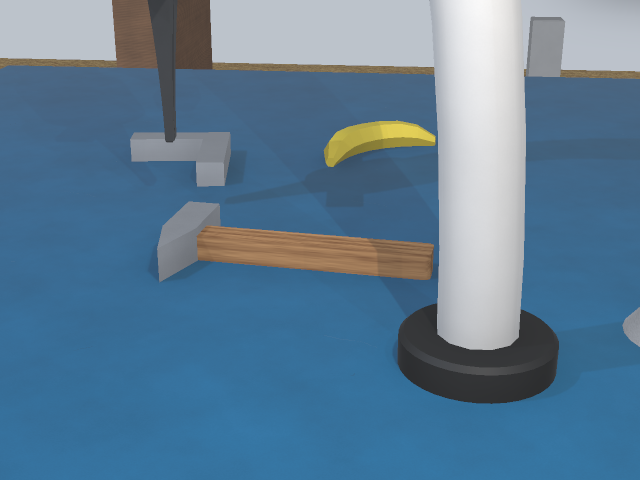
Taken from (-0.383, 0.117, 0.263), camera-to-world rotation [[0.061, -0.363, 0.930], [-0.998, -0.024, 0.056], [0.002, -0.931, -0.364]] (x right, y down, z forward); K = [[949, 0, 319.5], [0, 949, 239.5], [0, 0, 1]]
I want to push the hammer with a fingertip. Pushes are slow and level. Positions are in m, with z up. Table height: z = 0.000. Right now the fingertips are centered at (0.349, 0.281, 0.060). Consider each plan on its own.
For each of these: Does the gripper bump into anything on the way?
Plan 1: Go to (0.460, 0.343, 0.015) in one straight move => No.
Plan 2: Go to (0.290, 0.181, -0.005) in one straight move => Yes.
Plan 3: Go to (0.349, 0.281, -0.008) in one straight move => Yes.
